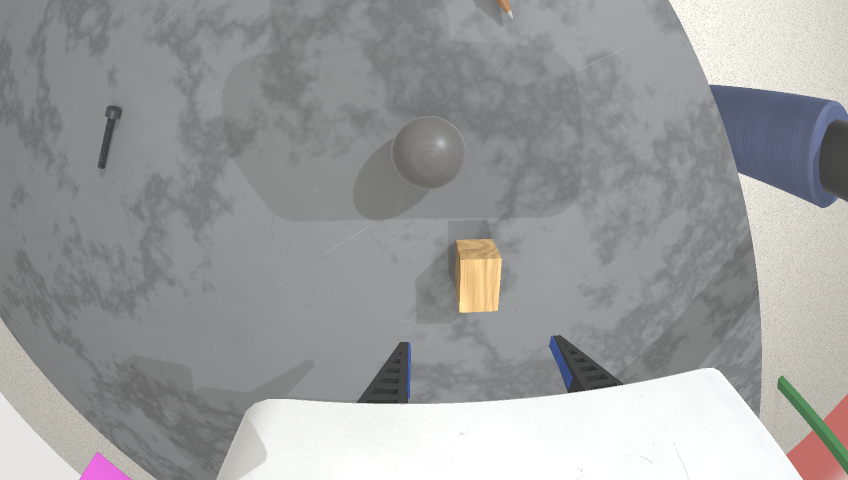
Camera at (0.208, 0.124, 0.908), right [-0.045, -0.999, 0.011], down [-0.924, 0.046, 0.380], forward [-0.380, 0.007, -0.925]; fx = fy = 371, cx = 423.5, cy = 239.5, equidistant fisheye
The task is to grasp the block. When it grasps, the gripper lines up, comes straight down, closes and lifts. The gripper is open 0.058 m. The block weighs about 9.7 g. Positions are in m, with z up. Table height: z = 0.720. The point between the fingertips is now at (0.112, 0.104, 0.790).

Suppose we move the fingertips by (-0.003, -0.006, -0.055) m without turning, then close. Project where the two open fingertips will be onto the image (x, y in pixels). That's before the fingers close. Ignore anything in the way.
(424, 287) and (529, 284)

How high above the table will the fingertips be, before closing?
0.016 m

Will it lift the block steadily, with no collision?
Yes
